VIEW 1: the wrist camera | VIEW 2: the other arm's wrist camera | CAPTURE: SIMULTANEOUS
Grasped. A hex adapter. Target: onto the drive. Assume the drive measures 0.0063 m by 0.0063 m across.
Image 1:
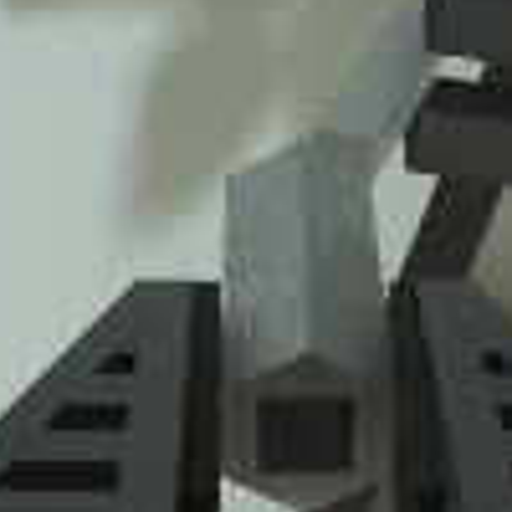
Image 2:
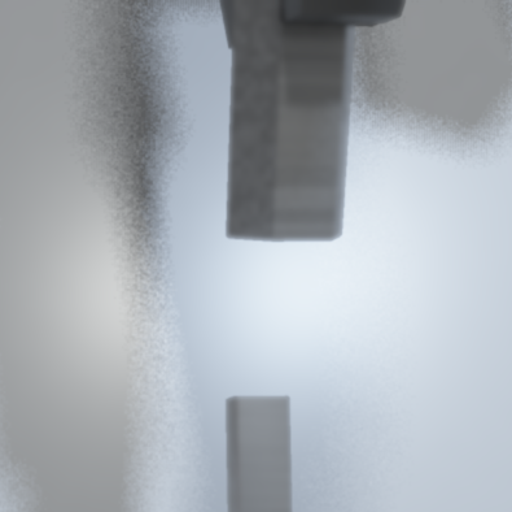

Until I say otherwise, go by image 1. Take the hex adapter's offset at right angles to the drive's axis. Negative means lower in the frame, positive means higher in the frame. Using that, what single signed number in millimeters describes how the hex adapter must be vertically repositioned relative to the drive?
-3 mm
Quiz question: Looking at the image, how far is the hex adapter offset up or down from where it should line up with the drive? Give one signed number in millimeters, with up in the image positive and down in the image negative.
+3 mm
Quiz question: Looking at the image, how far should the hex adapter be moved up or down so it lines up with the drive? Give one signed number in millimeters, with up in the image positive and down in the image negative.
-3 mm
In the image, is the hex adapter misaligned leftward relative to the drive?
No
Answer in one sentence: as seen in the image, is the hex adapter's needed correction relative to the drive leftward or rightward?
Its needed correction is leftward.
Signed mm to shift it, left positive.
1 mm
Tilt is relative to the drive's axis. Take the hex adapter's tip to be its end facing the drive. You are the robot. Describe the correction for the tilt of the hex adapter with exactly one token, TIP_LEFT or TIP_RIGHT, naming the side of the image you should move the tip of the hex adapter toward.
TIP_RIGHT
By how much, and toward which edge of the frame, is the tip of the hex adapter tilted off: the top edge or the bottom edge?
1.9° toward the top edge
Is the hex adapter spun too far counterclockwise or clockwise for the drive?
Counterclockwise
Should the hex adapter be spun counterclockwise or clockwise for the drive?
Clockwise
